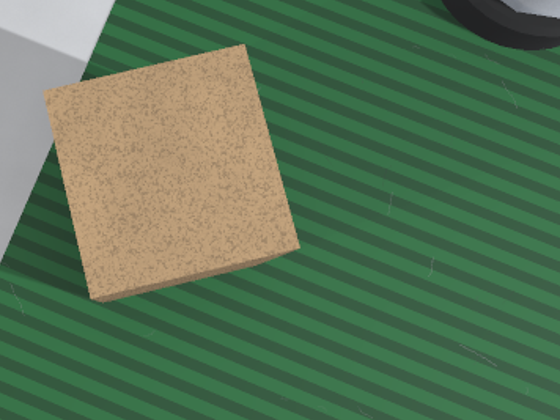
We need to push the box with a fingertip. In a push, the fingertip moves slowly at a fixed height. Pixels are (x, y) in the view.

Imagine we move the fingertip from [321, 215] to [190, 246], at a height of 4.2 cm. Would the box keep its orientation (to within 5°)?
No.
